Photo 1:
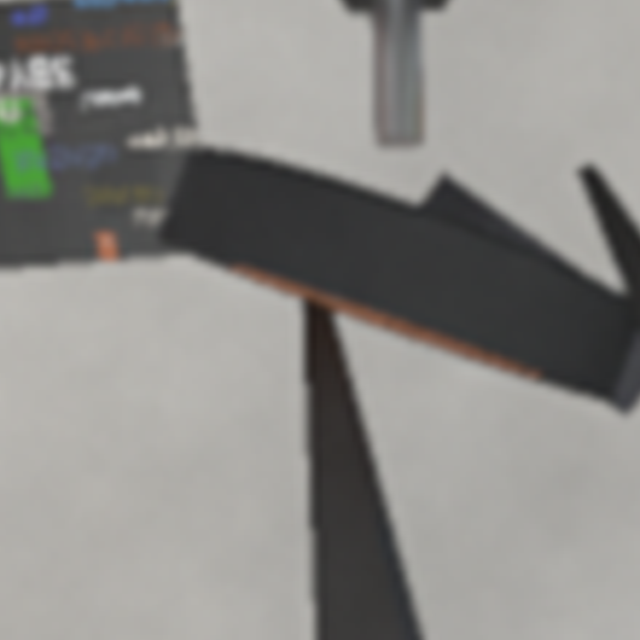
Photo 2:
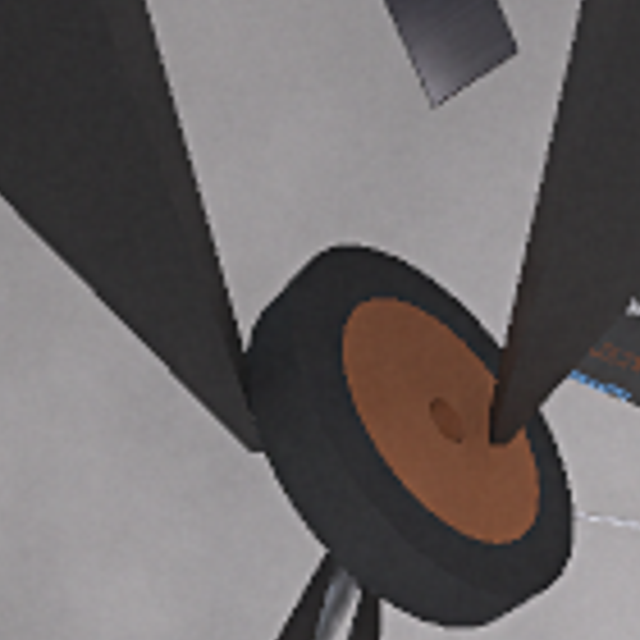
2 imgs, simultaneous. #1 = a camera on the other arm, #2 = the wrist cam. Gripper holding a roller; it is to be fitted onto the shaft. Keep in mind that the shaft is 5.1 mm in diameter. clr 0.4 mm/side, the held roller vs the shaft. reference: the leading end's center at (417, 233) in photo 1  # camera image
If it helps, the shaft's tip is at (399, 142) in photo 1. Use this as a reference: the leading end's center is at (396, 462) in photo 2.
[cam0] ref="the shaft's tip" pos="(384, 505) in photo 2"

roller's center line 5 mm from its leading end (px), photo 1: (400, 282)
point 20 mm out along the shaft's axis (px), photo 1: (405, 344)
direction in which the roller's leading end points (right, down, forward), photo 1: [0.33, -0.94, -0.06]
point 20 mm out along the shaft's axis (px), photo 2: (441, 395)
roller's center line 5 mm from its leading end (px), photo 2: (423, 440)
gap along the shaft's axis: 9.4 mm
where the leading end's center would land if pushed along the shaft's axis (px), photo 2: (371, 511)
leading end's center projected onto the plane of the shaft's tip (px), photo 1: (414, 137)
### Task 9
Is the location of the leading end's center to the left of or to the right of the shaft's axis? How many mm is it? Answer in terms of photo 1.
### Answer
right, 1.5 mm
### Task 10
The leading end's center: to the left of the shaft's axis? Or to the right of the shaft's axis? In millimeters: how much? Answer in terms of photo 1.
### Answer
right, 1.5 mm
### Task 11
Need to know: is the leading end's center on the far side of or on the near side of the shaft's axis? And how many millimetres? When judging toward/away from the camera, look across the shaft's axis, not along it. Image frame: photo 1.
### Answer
near side, 1.9 mm
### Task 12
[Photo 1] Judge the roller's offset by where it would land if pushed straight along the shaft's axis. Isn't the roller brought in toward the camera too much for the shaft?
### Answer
Yes
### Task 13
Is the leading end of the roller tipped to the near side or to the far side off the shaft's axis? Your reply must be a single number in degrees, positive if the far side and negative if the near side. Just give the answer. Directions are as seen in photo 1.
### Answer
-5
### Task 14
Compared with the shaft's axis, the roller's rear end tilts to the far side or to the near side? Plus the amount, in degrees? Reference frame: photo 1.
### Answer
far side, 5°
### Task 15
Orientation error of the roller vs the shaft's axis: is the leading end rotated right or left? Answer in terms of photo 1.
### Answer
right
